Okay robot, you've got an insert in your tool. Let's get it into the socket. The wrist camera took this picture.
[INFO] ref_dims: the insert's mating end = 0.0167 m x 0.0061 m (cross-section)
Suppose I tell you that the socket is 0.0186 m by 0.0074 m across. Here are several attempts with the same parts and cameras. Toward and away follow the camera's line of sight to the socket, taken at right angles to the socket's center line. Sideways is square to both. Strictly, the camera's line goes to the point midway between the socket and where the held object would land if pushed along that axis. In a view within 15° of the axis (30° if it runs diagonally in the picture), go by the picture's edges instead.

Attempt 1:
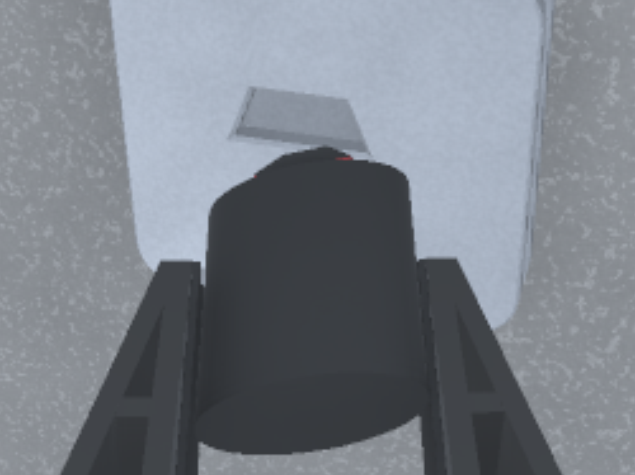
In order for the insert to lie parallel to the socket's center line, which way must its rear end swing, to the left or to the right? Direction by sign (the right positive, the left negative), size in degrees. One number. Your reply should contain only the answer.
-18.2

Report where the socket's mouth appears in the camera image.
(298, 121)

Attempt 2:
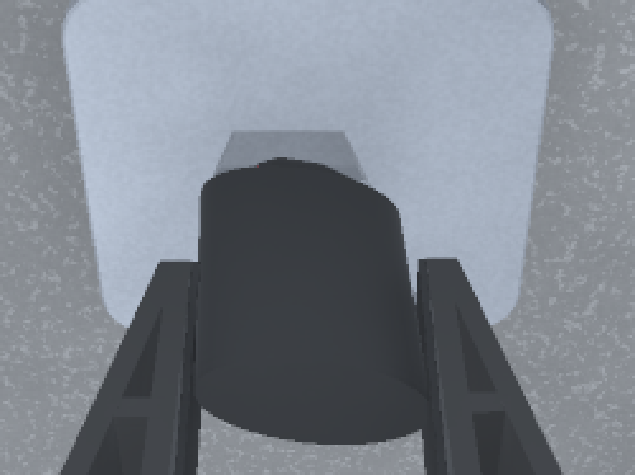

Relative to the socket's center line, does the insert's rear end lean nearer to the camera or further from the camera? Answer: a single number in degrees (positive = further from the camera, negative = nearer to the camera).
-4.5

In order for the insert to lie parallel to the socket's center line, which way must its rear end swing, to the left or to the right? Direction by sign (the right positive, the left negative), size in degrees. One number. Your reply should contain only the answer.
-2.1

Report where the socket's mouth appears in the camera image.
(288, 159)

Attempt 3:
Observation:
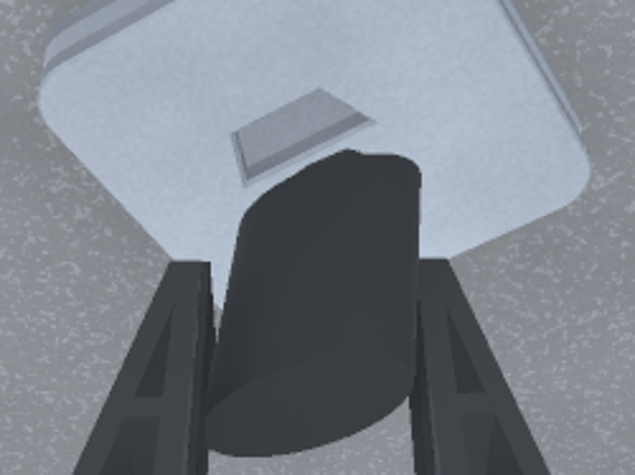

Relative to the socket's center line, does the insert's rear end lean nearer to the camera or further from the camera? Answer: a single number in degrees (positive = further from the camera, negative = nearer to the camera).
-3.4

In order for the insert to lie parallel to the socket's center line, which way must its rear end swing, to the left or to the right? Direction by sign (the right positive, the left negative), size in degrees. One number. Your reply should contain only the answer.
+6.1

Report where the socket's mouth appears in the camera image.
(292, 134)
